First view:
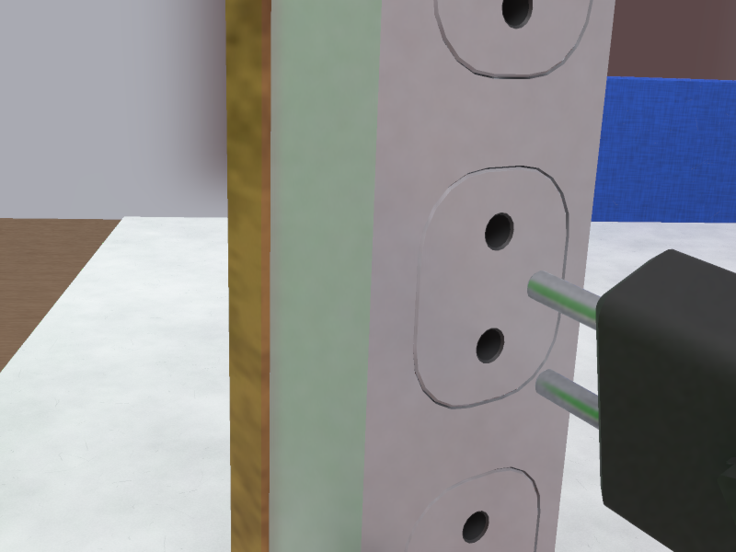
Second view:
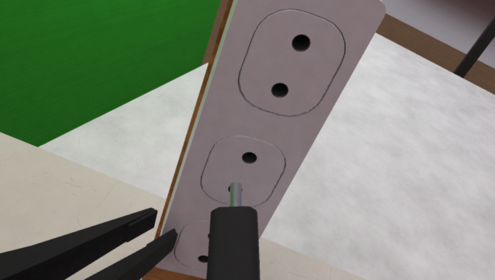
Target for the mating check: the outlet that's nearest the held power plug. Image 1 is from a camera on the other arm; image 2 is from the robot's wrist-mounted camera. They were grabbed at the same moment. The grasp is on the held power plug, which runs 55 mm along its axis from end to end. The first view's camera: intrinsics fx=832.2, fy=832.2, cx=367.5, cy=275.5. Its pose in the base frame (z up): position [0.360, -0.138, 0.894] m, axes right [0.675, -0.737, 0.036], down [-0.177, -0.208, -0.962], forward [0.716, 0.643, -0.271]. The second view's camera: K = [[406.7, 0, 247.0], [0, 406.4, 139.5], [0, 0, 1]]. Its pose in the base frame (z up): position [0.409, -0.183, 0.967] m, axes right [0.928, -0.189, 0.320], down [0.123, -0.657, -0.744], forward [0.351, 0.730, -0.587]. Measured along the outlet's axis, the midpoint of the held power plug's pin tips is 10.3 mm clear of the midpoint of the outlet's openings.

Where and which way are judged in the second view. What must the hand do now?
Swing the held power plug's tail end 3 degrees left and 9 degrees to the near side, pivoting on its tip. Turn it 21 degrees clockwise, as seen from its tail end. Move the held power plug 1.1 mm right and 4.0 mm to the near side. Then guide it straight in.
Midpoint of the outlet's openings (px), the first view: (494, 289)
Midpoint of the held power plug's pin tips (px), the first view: (538, 333)
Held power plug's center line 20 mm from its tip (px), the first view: (652, 393)
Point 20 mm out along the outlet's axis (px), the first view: (591, 326)
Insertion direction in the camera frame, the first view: [-0.55, -0.24, 0.80]
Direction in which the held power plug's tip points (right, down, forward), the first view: [-0.62, -0.35, 0.70]
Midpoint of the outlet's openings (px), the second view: (242, 174)
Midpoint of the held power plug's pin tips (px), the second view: (237, 198)
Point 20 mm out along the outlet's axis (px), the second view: (239, 209)
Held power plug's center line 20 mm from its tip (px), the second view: (236, 243)
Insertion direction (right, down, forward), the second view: [0.04, -0.61, 0.79]
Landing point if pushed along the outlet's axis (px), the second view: (238, 181)
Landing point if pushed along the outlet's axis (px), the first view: (492, 314)
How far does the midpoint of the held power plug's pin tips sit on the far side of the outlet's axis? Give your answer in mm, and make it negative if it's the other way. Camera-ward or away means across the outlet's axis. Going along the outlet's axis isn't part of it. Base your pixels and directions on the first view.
1.6
